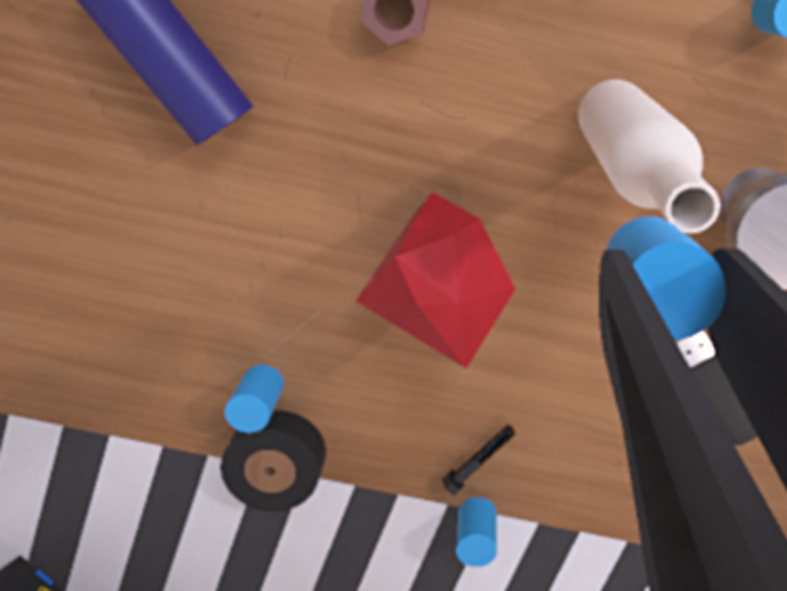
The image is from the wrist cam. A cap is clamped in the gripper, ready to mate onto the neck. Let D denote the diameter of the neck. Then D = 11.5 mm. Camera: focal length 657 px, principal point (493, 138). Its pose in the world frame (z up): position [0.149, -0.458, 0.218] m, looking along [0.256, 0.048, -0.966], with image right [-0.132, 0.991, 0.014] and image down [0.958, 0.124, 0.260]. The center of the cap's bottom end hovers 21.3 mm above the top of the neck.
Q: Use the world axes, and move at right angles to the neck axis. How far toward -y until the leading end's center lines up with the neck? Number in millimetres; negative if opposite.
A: -14.4
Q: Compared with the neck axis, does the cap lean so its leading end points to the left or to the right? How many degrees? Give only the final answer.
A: right, 1°
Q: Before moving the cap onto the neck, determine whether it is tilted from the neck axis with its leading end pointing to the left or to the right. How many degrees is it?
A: right, 1°
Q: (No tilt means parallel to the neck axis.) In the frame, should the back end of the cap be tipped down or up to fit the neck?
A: down
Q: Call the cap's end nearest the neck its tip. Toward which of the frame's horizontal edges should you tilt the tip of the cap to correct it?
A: Toward the top edge
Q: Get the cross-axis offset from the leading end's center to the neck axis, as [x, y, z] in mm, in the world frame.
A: [-3.2, 14.4, 0.0]
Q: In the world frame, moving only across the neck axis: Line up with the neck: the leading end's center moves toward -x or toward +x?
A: -x
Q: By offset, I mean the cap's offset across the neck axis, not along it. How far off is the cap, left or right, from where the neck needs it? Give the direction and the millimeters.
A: 14.7 mm left
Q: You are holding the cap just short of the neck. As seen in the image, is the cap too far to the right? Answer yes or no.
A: No
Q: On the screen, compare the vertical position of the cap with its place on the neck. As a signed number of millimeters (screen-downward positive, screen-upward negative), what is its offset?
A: +1.3 mm
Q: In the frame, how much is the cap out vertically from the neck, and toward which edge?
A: 1.3 mm, toward the bottom edge
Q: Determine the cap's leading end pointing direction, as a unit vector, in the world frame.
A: [0.16, 0.04, -0.99]
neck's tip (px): (692, 208)
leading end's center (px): (647, 258)
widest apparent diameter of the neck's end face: 55 px
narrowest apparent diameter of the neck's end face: 50 px
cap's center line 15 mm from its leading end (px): (669, 285)
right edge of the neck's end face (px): (719, 208)
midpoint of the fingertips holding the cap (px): (659, 283)
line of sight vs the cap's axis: 20°
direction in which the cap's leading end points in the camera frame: [0.00, -0.10, 1.00]
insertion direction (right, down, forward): [-0.01, -0.26, 0.97]
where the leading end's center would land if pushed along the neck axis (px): (623, 214)
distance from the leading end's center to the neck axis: 14.7 mm
